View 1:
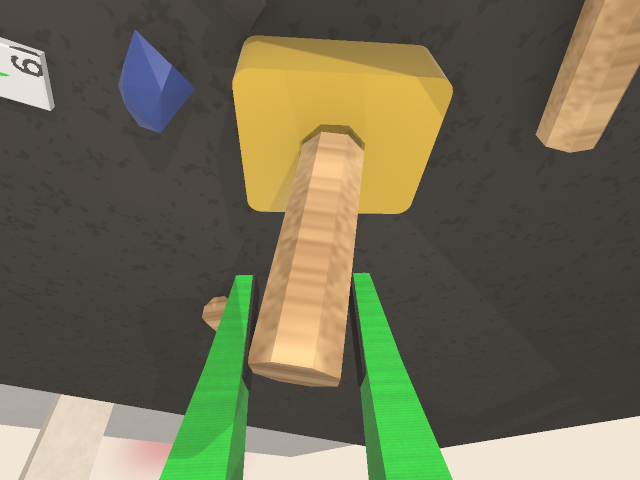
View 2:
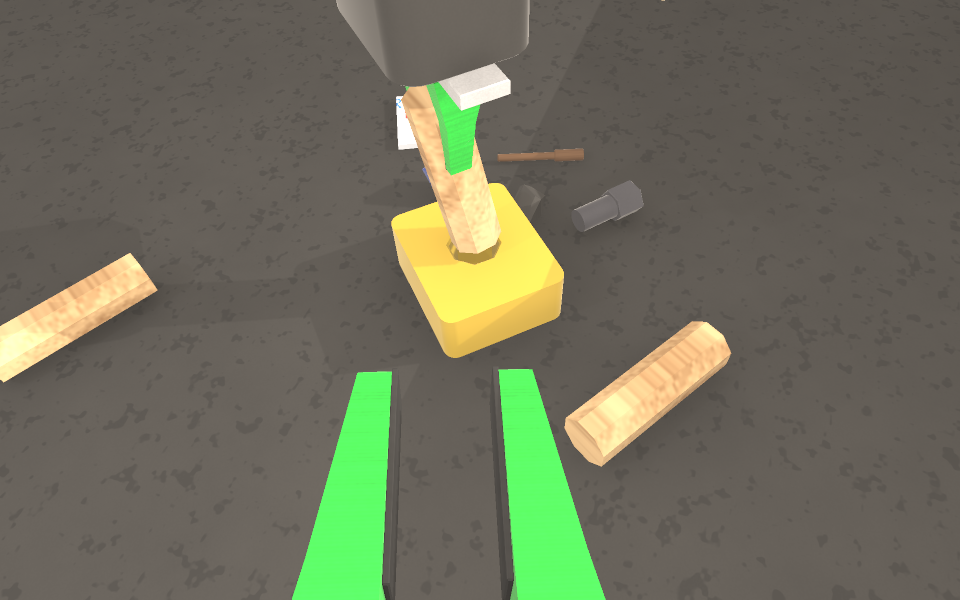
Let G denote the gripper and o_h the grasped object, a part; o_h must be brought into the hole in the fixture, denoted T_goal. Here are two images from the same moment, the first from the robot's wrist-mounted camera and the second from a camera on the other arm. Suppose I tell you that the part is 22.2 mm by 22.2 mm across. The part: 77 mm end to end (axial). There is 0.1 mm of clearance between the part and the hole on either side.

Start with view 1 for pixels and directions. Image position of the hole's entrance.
(331,154)

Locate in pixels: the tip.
(332,157)

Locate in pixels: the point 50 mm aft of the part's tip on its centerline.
(311,277)

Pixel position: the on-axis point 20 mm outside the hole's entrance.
(335,188)

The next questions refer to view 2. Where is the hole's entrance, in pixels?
(473,243)

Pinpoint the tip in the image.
(476,236)

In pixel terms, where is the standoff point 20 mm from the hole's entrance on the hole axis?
(472,214)

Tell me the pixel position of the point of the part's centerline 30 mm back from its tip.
(460,186)

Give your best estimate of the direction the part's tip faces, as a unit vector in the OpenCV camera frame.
[0.23, 0.67, 0.70]

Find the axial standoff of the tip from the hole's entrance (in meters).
0.0043 m

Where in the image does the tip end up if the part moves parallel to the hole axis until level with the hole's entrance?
(476,242)

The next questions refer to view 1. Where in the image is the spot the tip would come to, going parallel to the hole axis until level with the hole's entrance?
(331,150)

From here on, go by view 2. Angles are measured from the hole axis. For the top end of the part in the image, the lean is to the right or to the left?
left

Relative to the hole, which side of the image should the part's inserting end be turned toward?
Left

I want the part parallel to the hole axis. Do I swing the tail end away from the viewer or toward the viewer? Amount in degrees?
Toward, 7 degrees

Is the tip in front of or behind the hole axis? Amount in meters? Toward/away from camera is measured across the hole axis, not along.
Behind, 0.0005 m

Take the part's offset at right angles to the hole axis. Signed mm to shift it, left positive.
1.4 mm

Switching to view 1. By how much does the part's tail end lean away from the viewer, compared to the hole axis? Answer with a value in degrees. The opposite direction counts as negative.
+6
